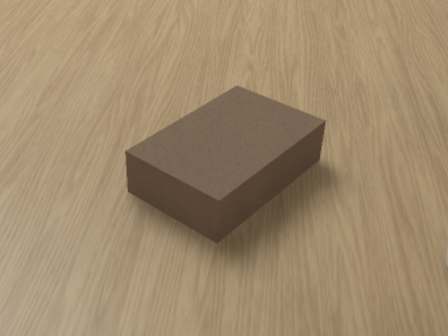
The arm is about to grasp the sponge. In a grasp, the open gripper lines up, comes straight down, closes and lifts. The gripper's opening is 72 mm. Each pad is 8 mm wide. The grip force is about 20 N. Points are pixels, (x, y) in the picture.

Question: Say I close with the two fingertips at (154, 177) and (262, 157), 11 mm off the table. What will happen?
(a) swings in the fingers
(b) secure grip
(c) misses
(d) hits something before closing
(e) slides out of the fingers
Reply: d
